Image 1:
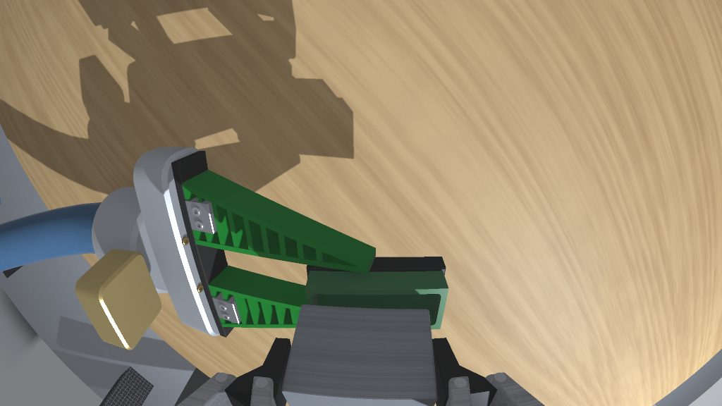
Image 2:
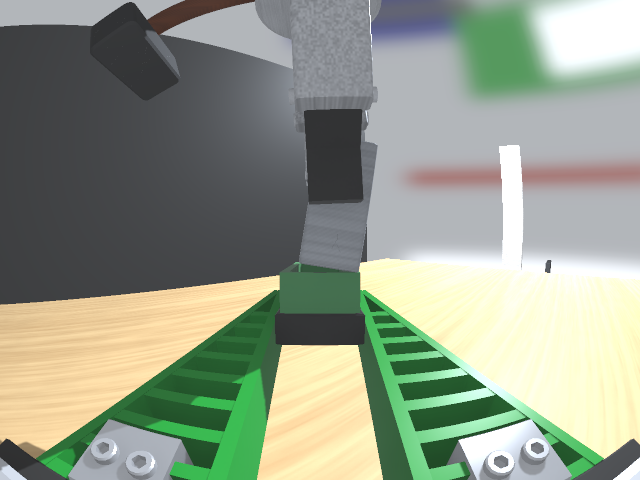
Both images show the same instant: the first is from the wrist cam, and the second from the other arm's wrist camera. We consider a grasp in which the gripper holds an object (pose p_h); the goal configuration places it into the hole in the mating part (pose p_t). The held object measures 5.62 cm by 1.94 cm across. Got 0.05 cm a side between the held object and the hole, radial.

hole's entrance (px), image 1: [376, 311]
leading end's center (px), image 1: [364, 320]
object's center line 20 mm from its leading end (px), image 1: [362, 358]
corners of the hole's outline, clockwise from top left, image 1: [311, 293], [441, 293], [435, 325], [315, 325]
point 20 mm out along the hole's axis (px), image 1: [377, 344]
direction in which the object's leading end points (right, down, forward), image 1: [0.06, -0.55, 0.84]
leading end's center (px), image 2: [327, 260]
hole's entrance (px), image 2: [320, 266]
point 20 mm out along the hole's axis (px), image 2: [320, 219]
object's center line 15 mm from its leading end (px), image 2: [332, 223]
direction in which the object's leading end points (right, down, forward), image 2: [-0.16, 0.99, 0.02]
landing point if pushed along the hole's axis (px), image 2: [327, 267]
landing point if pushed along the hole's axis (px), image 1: [364, 316]
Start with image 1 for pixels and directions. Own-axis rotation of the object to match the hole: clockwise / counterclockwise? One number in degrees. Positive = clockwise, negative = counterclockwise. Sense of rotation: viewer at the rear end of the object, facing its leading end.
0.0
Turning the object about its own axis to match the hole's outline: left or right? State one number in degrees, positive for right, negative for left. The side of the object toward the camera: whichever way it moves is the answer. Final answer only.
0.0
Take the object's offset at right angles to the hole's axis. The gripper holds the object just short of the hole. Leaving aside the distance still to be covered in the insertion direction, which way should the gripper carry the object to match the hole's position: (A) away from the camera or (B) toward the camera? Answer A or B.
B
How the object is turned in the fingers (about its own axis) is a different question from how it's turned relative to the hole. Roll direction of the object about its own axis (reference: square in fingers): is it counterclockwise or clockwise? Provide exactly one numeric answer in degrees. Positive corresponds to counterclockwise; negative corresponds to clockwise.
0.3
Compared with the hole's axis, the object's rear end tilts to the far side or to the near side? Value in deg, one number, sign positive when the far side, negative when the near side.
9.1
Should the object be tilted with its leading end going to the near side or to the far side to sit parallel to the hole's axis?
far side
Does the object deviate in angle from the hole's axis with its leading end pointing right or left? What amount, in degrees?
right, 2.9 deg
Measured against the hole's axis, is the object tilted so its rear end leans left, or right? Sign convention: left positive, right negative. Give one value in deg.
2.9
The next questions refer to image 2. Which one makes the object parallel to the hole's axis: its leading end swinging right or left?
right
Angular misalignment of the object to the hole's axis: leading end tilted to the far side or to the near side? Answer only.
far side
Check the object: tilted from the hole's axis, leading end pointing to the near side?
no
